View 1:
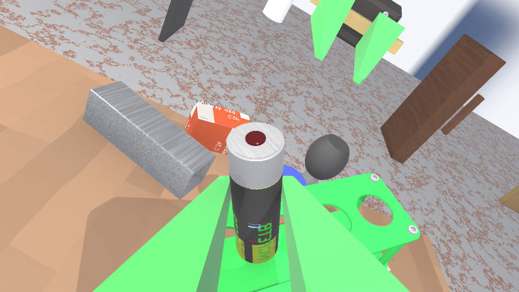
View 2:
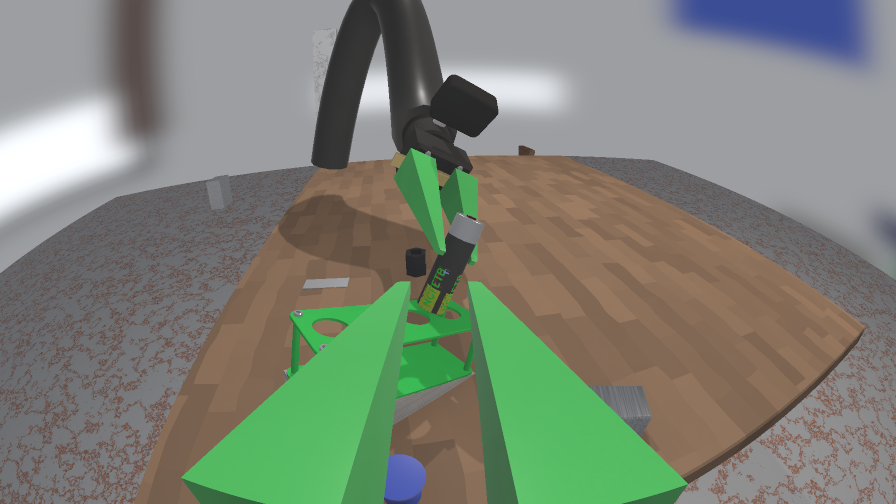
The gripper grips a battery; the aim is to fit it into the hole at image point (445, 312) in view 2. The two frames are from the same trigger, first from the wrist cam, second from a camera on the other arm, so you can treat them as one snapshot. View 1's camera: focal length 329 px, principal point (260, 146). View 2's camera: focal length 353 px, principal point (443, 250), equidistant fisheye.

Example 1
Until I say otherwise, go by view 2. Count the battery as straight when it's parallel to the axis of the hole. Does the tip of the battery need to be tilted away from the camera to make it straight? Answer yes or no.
yes

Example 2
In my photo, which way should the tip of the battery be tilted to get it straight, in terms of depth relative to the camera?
Away from the camera

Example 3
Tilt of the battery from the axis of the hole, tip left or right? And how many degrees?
Left, 10.3 degrees

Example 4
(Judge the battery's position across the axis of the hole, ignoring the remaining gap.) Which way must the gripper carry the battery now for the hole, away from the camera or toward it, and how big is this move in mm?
Away from the camera, 6.7 mm.

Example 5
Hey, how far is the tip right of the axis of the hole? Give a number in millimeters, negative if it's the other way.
-11.8
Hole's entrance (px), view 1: (229, 246)
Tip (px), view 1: (257, 244)
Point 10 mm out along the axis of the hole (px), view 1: (231, 236)
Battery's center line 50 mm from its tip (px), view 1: (256, 177)
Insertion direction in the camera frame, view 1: [-0.18, 0.70, 0.69]
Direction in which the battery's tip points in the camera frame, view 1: [0.00, 0.74, 0.68]
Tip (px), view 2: (430, 307)
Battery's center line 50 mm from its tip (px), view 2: (459, 244)
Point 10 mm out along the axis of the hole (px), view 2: (449, 299)
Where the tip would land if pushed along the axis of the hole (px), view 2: (429, 311)
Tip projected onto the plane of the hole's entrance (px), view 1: (255, 247)
